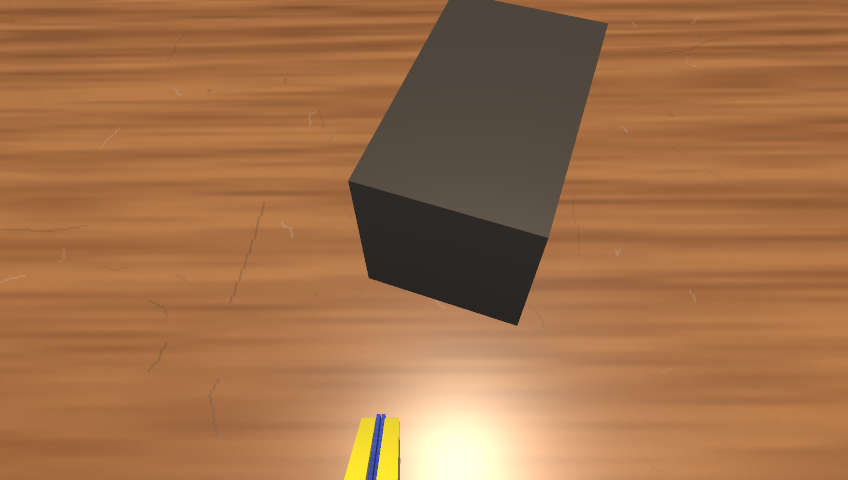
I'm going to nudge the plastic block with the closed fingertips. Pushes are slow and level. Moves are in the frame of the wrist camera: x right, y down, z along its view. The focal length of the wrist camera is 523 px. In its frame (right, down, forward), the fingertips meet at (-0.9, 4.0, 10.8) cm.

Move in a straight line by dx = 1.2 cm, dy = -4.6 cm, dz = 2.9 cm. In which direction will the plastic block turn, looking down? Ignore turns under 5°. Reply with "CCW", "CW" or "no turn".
CW

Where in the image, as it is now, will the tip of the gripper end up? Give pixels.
(438, 217)

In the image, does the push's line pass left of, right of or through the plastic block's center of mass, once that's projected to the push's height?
Left of it
